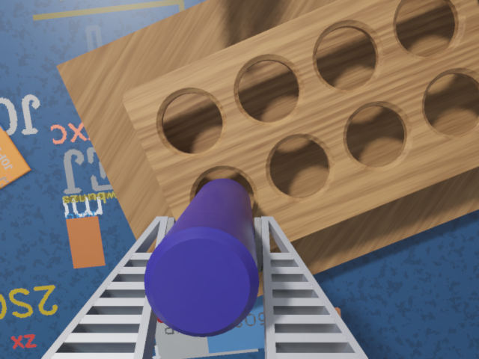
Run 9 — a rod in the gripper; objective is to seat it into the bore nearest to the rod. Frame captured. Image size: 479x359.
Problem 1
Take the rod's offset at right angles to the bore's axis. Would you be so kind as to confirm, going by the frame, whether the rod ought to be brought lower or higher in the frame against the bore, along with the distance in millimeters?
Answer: Higher, 1 mm
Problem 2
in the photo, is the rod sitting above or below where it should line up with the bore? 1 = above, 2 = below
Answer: 2
